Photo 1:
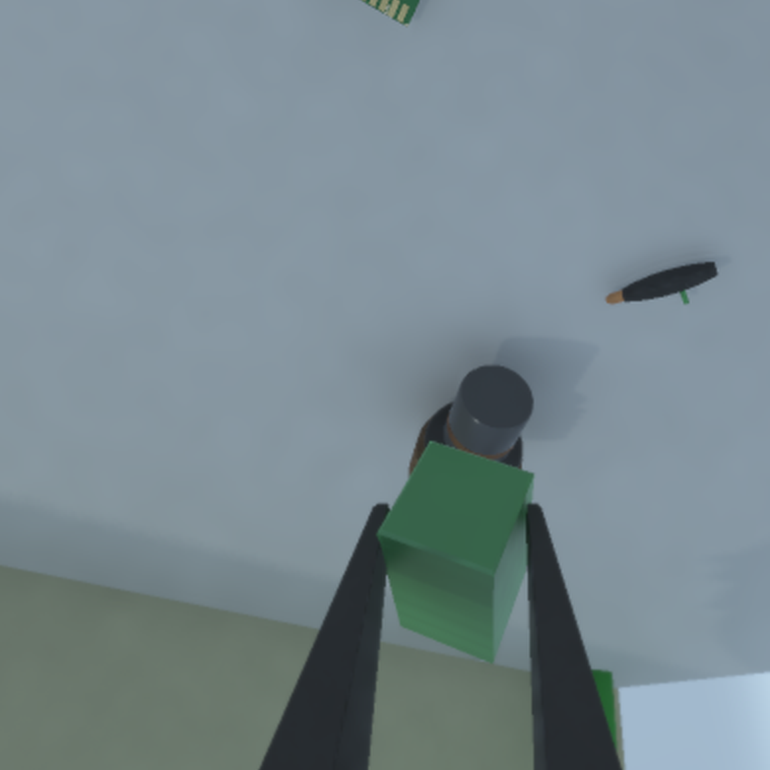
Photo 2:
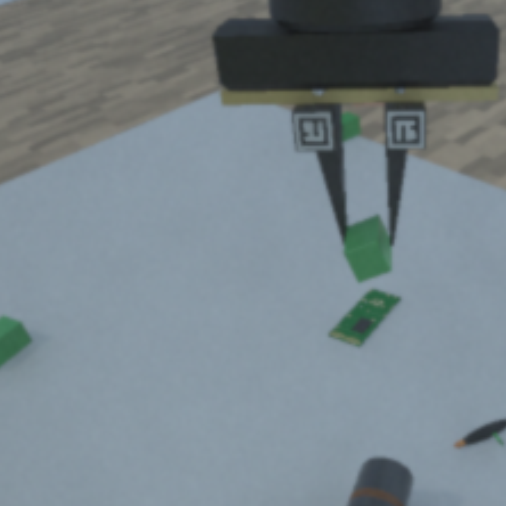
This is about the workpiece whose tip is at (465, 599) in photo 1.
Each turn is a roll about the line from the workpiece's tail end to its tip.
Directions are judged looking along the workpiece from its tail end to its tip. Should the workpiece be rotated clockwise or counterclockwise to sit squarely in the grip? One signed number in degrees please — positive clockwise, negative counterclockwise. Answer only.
-21
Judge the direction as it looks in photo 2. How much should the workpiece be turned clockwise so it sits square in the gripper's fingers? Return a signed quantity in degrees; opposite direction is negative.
21
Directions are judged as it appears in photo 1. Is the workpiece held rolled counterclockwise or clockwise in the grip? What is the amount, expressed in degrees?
Clockwise, 21°
